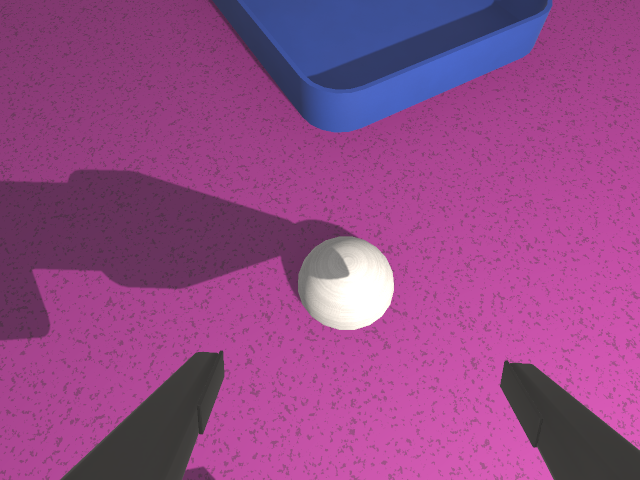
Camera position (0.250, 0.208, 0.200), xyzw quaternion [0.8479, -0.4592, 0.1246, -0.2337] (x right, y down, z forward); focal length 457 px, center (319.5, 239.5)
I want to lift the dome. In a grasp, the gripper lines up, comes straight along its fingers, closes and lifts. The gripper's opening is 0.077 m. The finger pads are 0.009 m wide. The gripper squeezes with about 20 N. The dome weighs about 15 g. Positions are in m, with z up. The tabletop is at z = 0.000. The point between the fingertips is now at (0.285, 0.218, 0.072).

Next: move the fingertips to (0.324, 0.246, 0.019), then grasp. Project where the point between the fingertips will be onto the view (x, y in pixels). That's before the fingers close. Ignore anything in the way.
(342, 289)

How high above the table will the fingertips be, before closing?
0.019 m

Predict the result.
It slips out as the fingers close.

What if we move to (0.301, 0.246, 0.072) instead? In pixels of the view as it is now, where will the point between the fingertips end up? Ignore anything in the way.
(311, 274)

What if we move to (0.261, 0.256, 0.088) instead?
(184, 348)

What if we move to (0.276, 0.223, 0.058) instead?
(326, 396)

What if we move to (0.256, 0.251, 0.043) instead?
(221, 410)

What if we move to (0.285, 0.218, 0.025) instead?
(352, 402)

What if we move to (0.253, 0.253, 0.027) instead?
(221, 423)
